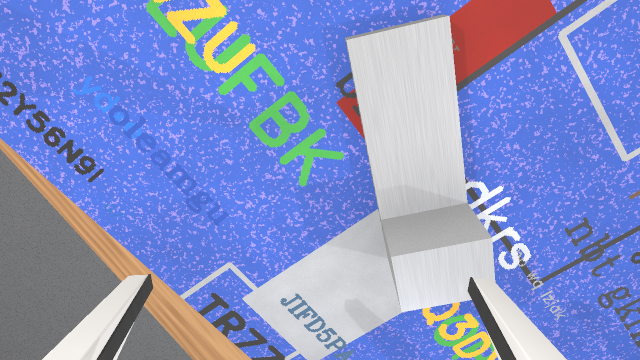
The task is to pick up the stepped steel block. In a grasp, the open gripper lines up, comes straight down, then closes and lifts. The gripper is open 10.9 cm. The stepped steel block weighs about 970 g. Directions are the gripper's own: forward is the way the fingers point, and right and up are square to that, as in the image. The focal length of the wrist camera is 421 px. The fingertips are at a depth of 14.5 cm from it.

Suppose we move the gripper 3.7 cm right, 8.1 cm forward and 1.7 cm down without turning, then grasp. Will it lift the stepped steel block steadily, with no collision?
Yes.

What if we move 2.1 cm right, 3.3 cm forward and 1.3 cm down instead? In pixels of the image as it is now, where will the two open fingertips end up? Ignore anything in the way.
(233, 257) and (487, 260)

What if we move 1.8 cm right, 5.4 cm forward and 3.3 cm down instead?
(238, 267) and (459, 269)

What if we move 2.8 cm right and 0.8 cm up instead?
(231, 263) and (554, 266)

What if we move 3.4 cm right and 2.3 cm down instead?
(254, 333) and (551, 336)

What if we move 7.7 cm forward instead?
(207, 186) and (419, 188)

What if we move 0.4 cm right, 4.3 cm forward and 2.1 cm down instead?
(202, 259) and (439, 261)
